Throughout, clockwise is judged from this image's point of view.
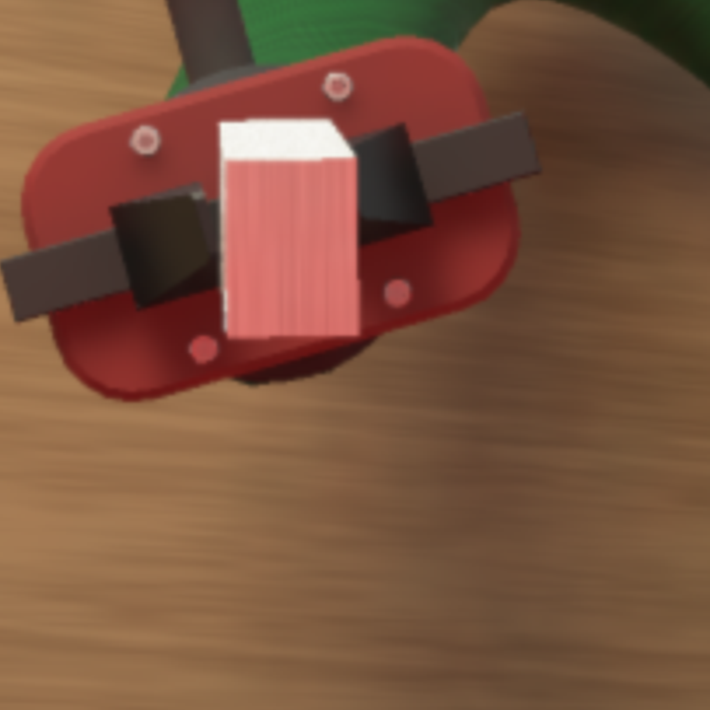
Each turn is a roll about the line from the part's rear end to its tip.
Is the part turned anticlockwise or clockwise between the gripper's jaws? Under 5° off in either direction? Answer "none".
Clockwise
